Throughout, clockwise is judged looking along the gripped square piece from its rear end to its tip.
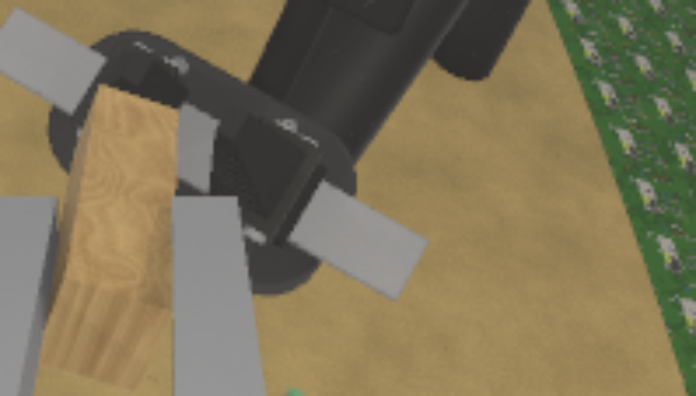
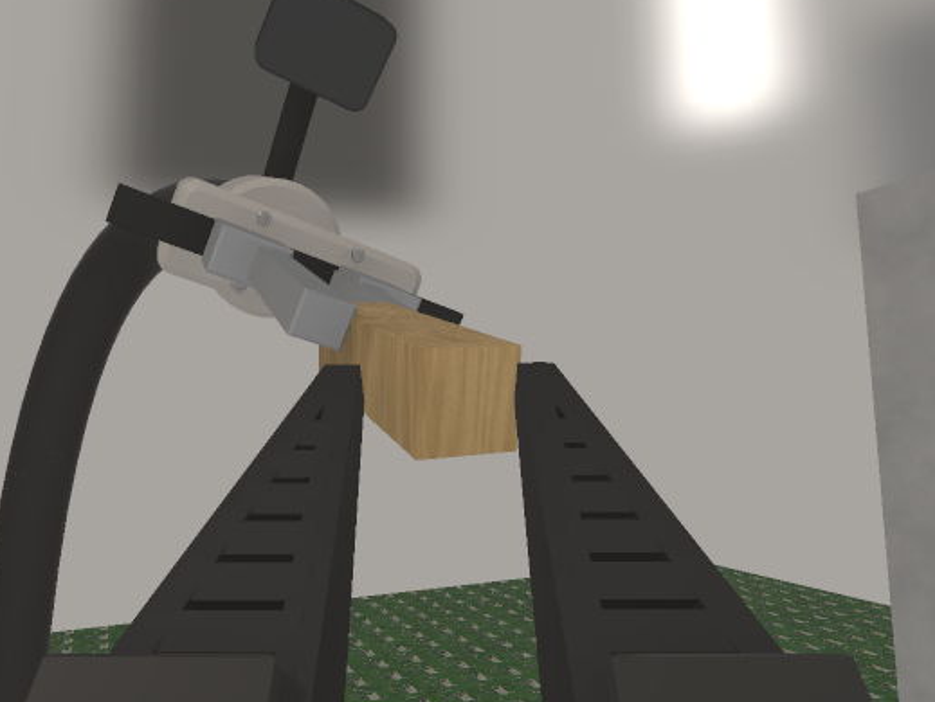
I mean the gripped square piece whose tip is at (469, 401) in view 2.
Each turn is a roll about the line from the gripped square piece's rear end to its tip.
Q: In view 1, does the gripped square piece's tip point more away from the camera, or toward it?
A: Away
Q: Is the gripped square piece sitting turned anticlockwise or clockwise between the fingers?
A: Clockwise
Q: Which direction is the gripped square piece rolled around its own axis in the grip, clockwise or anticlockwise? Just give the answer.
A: Clockwise
